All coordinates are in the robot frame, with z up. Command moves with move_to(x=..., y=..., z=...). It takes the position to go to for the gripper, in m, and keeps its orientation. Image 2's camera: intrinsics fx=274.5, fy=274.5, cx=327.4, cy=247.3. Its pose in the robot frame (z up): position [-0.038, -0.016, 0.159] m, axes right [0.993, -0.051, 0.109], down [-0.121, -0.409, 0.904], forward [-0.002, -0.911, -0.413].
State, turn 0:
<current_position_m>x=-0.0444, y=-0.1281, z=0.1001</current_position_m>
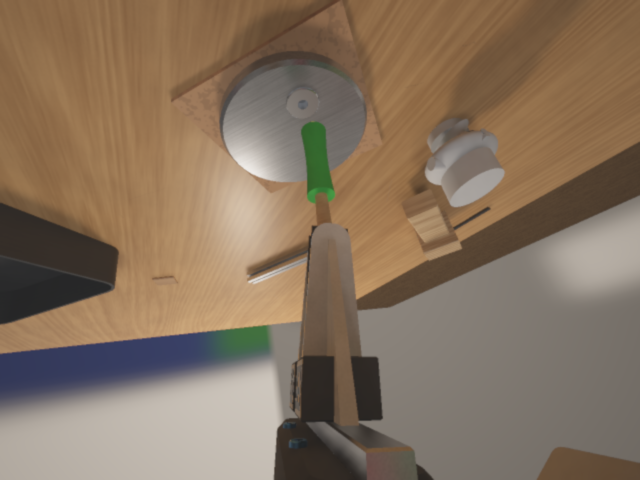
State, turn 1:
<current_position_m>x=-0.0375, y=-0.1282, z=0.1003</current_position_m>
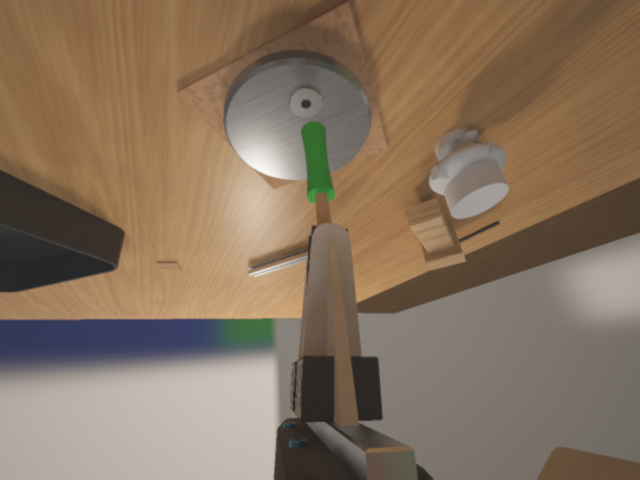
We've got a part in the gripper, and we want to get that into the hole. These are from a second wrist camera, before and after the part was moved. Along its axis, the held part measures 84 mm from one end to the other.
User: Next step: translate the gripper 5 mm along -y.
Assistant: move_to(x=-0.0375, y=-0.1332, z=0.1003)

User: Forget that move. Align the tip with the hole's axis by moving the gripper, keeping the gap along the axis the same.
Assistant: move_to(x=-0.0399, y=-0.1291, z=0.1003)
